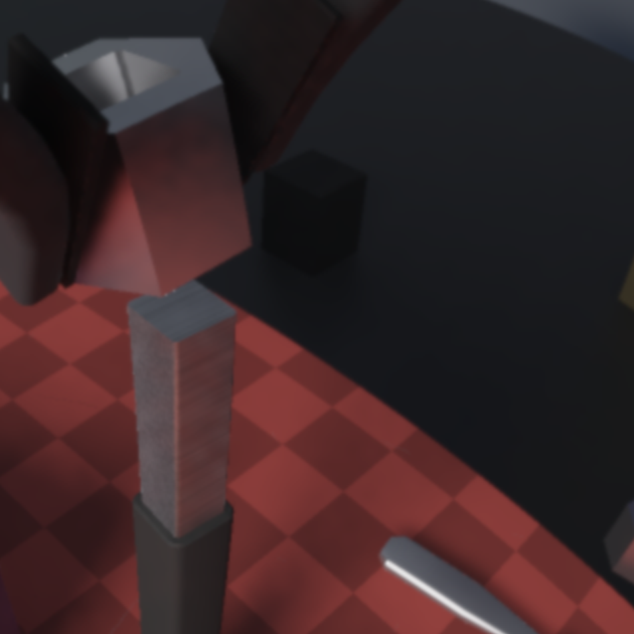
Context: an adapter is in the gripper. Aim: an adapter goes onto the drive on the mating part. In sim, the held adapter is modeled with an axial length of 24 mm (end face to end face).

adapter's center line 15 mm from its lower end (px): (124, 139)
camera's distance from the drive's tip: 12.7 cm
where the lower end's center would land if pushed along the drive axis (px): (157, 340)

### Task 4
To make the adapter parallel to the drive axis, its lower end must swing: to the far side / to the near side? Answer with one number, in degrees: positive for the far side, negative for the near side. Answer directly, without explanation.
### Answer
-3.1

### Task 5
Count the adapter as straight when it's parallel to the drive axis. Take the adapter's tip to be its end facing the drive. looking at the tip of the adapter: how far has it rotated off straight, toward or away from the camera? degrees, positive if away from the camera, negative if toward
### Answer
+3.1°

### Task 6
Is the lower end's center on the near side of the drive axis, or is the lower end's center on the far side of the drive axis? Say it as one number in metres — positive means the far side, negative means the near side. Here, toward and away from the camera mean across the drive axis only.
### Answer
-0.0081

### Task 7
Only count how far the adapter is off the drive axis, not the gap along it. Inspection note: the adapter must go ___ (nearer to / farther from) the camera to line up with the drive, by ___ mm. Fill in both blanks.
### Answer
Farther from, 8.1 mm
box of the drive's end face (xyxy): [125, 275, 238, 343]
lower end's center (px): (150, 233)
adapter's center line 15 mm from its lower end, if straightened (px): (143, 134)
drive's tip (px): (181, 307)
